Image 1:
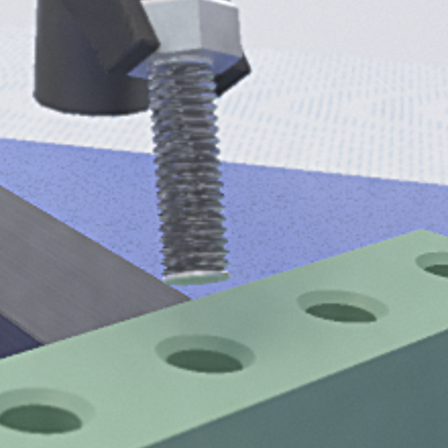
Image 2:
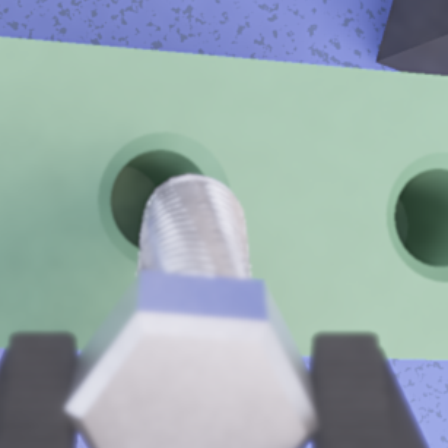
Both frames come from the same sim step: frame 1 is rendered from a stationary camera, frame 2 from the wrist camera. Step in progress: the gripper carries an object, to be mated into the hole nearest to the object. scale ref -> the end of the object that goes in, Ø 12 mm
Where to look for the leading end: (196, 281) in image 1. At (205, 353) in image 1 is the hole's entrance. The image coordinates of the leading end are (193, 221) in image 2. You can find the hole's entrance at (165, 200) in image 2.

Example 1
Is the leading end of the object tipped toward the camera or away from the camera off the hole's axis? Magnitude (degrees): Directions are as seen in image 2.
Away, 20°
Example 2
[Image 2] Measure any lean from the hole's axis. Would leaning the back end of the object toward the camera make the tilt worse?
Yes
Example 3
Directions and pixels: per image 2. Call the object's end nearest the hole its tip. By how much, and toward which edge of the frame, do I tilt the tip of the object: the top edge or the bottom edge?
20° toward the bottom edge
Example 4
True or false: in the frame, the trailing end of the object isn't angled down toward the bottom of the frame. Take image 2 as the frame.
False
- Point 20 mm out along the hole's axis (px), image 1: (215, 241)
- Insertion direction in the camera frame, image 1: [-0.06, 0.94, 0.33]
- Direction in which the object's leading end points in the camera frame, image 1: [0.06, 0.99, -0.14]
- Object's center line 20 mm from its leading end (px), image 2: (193, 291)
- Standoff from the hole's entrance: 12.2 mm
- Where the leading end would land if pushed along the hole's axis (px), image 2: (166, 225)
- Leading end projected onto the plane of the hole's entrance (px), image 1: (190, 348)
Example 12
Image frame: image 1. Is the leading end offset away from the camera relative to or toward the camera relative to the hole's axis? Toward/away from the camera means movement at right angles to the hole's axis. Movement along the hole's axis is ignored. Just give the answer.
Away
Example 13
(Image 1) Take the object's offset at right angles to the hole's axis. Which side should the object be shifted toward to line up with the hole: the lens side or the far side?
the lens side
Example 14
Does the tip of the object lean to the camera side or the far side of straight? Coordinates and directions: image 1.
It leans to the camera side, by 27°.
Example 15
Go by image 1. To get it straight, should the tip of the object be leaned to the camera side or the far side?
Lean it 27° to the far side.
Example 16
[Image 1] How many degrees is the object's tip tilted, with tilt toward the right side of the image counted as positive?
9°
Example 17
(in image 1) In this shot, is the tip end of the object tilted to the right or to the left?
It's tilted to the right.
